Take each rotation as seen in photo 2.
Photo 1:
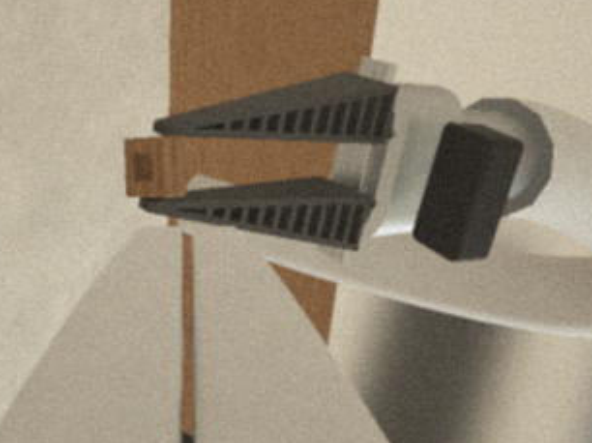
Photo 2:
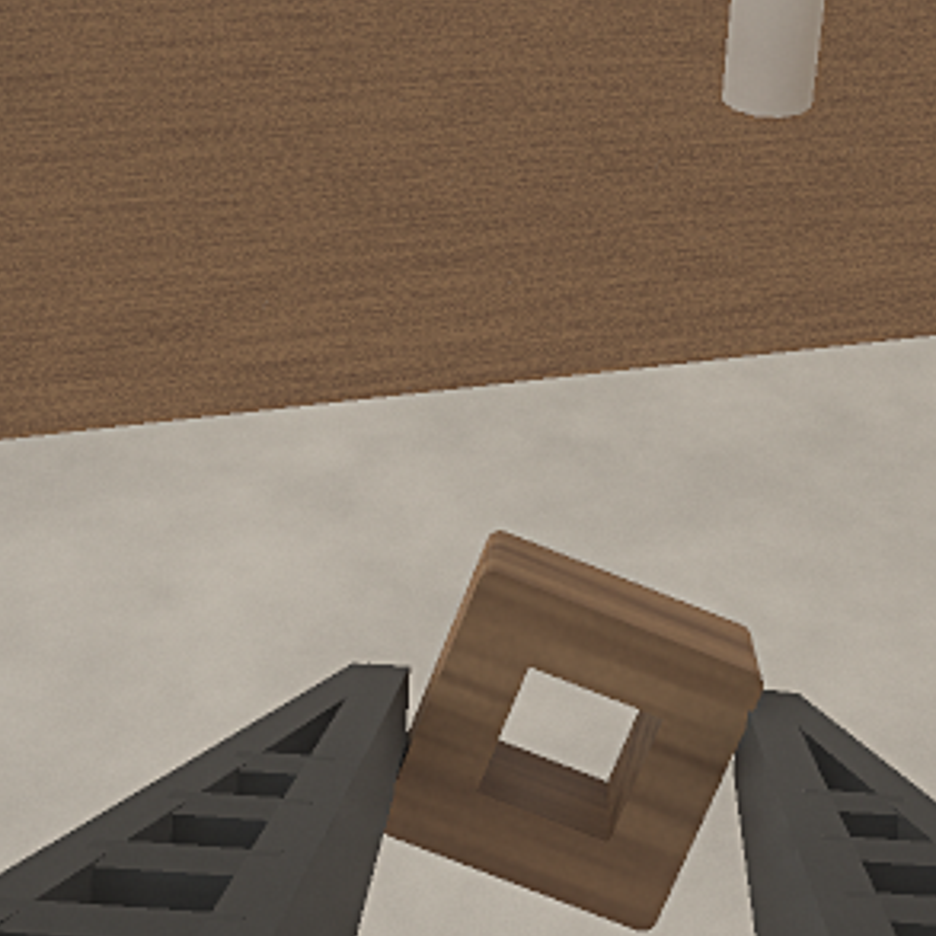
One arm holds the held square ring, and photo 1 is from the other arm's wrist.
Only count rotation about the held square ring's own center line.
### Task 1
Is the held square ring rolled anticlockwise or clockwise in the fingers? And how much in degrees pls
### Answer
18.7 degrees clockwise
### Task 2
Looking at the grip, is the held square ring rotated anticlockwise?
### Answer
No
